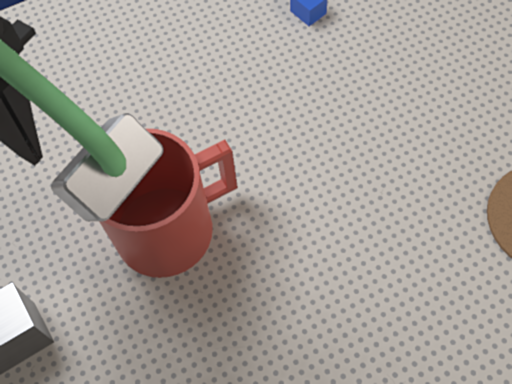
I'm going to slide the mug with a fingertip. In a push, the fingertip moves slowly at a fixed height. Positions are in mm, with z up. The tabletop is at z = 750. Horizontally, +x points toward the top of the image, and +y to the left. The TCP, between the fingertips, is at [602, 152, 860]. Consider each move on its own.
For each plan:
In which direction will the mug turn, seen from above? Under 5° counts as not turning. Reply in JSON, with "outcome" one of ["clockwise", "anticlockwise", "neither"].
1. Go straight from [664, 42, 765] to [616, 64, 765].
{"outcome": "neither"}
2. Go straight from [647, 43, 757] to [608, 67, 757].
{"outcome": "neither"}
